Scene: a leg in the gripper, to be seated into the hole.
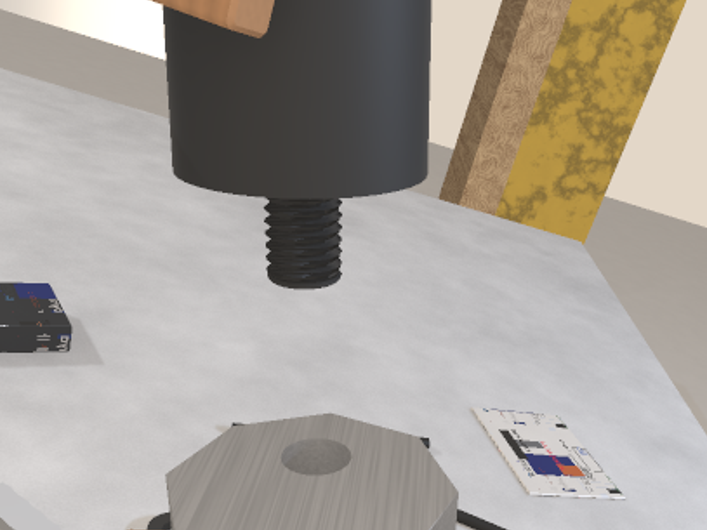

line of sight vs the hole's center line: 58 deg
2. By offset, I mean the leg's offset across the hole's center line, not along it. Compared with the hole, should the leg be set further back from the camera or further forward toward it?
Further back
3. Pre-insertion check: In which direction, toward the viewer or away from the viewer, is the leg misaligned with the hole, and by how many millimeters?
Toward the viewer, 2.1 mm
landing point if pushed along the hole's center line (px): (308, 463)
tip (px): (304, 277)
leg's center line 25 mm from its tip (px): (300, 74)
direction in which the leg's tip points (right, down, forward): [-0.04, 0.89, 0.46]
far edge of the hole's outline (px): (315, 438)
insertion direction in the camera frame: [-0.04, 0.89, 0.46]
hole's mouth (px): (316, 456)
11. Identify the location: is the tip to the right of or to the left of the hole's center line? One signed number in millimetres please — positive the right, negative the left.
-1.2
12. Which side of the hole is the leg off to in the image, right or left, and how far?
Left, 1.2 mm
